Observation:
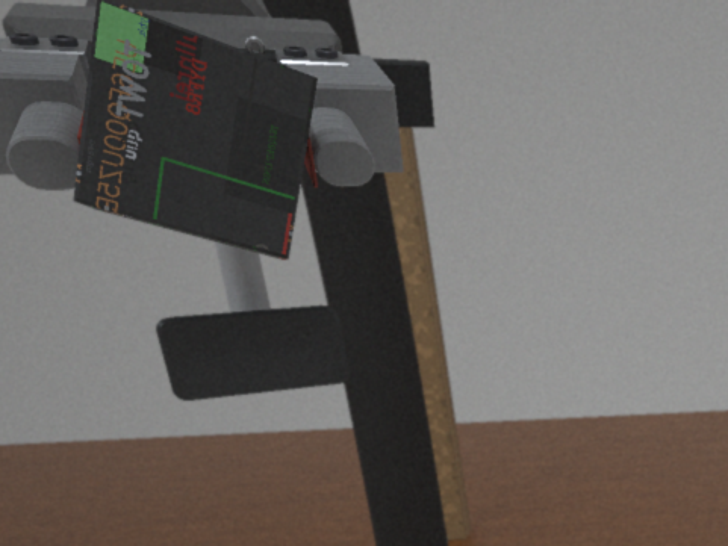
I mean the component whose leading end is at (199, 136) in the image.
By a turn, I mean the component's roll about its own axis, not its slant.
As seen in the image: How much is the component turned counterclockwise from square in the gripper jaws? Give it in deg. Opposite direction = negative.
-19.3
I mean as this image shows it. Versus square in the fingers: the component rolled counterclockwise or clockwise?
clockwise
